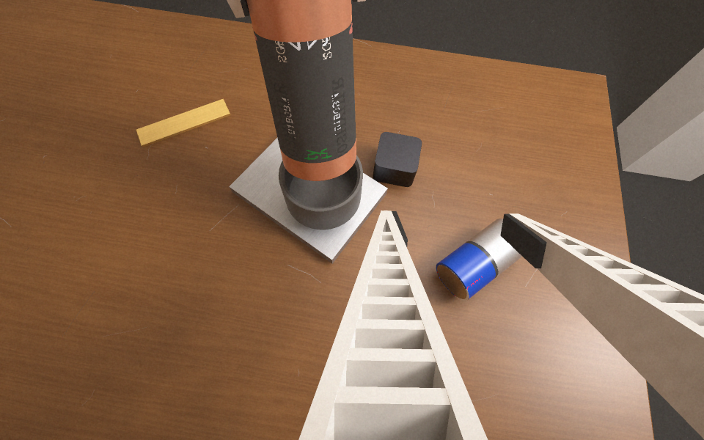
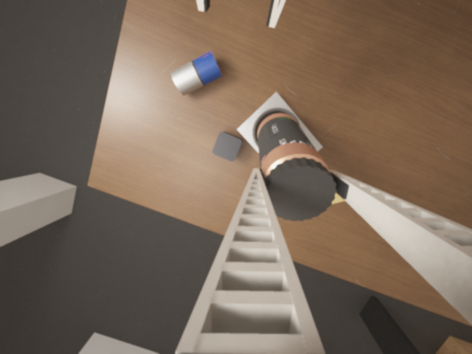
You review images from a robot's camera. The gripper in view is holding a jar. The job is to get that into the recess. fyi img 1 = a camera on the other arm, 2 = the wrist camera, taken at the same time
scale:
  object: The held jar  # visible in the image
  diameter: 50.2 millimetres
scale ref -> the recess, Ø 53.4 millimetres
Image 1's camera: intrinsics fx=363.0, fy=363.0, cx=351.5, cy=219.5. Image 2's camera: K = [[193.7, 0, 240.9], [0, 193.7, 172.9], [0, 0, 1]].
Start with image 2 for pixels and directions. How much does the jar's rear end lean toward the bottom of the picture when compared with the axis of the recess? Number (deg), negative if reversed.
19
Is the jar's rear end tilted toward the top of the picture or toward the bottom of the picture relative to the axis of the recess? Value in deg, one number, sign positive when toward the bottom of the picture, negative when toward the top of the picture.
19
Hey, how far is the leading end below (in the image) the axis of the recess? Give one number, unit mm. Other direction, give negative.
1
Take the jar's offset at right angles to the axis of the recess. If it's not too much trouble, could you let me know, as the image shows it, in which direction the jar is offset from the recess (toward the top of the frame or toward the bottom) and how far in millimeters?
Toward the bottom of the frame, 1 mm
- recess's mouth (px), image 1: (320, 172)
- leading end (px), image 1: (320, 158)
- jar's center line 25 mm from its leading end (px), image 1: (316, 127)
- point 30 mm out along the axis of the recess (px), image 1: (318, 149)
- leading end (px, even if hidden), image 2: (277, 133)
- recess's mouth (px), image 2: (276, 132)
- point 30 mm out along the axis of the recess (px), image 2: (280, 132)
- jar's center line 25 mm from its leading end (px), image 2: (280, 141)
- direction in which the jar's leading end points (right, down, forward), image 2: [0.04, -0.53, 0.85]
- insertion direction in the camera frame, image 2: [0.03, -0.22, 0.98]
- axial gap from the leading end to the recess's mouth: 17 mm
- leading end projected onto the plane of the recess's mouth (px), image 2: (276, 133)
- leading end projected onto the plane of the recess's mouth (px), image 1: (321, 171)
